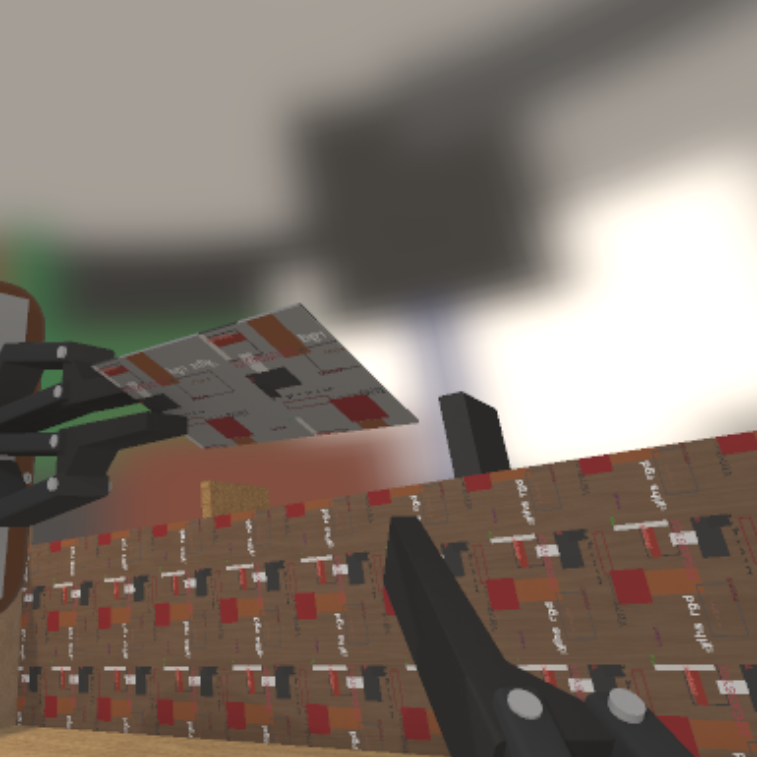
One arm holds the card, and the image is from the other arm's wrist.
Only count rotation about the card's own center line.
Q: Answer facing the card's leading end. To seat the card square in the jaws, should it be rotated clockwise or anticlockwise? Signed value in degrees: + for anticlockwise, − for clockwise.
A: 25
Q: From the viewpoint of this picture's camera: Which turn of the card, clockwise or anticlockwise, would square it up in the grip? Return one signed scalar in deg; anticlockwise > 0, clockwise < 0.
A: 25
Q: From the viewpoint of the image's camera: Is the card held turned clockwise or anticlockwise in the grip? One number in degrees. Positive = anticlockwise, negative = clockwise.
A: -25
